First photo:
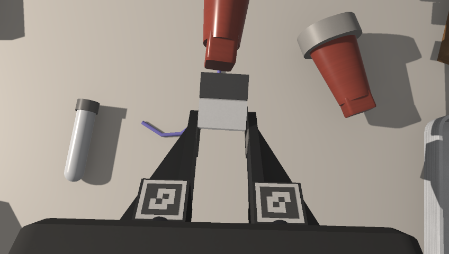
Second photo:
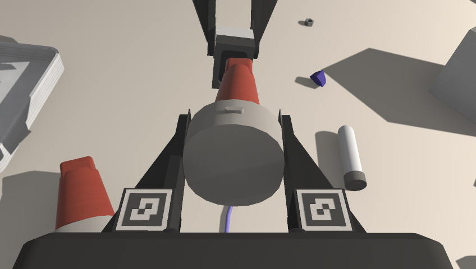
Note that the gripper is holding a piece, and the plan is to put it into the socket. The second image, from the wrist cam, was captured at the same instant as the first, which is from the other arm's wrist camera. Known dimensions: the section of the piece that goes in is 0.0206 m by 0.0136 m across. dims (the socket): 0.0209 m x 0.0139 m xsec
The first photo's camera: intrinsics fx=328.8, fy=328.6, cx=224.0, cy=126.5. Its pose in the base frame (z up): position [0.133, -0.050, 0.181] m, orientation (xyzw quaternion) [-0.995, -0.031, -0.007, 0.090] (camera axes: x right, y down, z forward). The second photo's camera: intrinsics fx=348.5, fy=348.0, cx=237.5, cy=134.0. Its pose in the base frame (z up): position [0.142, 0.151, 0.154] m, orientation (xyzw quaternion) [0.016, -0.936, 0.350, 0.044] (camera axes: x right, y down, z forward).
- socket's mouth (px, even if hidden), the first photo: (225,78)
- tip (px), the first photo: (219,66)
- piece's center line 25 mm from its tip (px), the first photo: (224,13)
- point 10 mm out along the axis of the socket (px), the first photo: (227,56)
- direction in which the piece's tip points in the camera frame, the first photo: [-0.11, 0.99, -0.04]
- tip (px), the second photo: (239,74)
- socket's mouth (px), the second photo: (232,68)
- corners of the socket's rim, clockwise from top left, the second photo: (221,49), (248,52), (242,86), (218,84)
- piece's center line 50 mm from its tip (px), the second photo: (235,136)
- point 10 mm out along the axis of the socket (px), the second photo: (232,77)
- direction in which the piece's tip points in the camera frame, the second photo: [0.03, -0.65, 0.76]
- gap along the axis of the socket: 5.5 mm
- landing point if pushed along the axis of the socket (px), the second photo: (238,69)
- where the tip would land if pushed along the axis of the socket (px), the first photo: (218,77)
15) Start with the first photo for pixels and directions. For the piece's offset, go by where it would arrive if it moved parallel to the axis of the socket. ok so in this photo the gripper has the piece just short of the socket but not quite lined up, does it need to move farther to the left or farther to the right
farther to the right
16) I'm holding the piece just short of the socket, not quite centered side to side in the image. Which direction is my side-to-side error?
Leftward.
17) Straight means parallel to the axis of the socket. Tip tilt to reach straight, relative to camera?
2° away from the camera.
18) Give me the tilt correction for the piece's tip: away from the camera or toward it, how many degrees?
Away from the camera, 2°
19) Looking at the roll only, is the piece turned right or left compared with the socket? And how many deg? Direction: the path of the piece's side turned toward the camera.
right, 7°
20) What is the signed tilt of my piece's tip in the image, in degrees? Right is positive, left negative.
-3°
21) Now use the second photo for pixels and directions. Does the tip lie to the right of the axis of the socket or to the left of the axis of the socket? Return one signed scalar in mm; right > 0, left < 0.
3.4
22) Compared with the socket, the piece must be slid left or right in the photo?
Left
